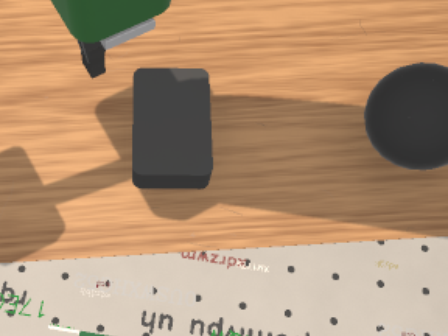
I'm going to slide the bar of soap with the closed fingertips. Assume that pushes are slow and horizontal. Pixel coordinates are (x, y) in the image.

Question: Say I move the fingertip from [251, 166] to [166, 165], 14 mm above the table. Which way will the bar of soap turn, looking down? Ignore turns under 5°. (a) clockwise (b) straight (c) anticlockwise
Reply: a
